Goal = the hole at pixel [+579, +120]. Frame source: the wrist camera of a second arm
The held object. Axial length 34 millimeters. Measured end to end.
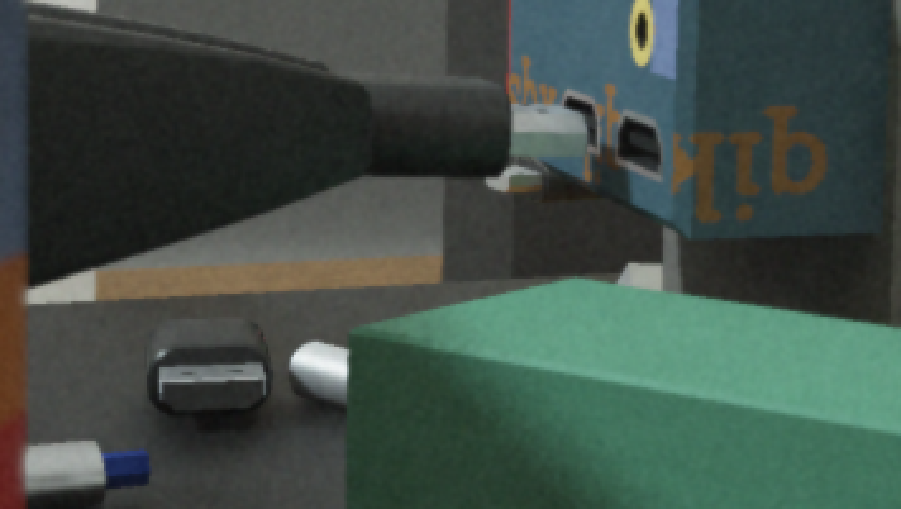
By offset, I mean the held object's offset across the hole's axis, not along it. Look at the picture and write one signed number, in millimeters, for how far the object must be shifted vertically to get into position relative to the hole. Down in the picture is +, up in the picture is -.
-1.1 mm
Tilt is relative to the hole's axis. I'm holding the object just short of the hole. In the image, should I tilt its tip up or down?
Up
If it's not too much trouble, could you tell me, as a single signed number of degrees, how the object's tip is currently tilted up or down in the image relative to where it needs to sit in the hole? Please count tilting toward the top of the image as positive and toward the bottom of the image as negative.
-2°
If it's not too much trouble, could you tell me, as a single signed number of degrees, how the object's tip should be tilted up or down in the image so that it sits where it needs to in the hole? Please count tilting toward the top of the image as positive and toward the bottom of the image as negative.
+2°
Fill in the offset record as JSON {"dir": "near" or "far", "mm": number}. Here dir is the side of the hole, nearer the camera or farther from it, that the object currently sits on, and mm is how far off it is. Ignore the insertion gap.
{"dir": "near", "mm": 10.3}
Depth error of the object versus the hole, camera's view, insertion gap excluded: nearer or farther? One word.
nearer
